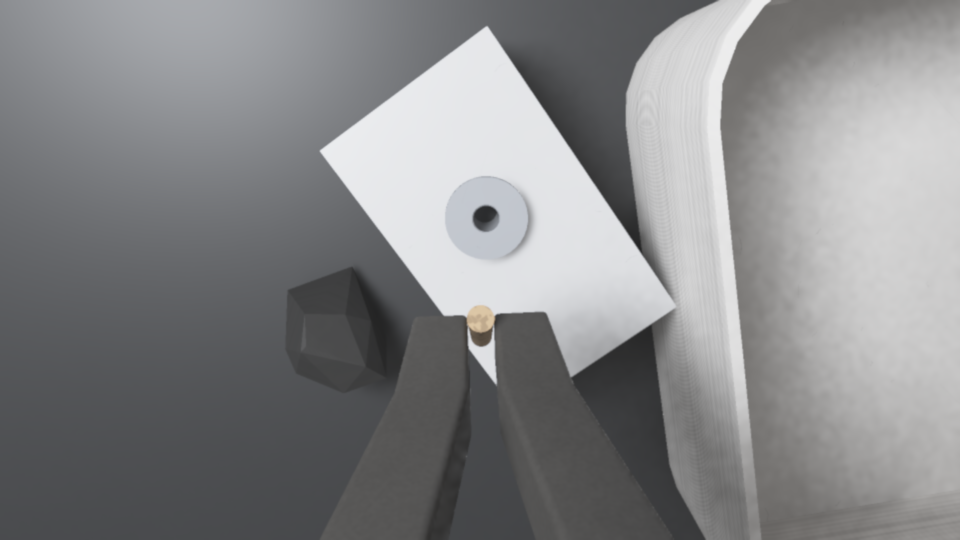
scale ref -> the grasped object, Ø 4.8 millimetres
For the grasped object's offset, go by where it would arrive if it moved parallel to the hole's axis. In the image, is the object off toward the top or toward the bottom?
Bottom
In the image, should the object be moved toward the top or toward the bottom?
Top
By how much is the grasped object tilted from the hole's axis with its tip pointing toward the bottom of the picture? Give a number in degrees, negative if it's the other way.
22.6
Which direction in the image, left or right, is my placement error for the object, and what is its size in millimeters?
Left, 1.7 mm
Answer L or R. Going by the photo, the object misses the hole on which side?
L
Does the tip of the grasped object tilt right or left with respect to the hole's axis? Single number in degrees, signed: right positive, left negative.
1.1
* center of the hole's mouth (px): (486,218)
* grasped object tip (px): (481,336)
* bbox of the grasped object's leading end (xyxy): [470, 325, 492, 346]
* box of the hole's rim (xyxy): [472, 205, 499, 232]
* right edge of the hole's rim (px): (499,218)
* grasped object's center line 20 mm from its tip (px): (481,327)
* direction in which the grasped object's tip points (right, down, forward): [0.01, 0.18, 0.98]
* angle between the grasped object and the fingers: 40.6°
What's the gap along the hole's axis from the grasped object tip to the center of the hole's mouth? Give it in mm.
Unclear when looking along the axis: roughly 13 to 32 mm. A look from the side would settle it.
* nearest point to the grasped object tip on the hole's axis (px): (488,234)
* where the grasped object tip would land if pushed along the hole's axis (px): (479,308)
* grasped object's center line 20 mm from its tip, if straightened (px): (483,366)
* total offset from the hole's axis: 23.4 mm
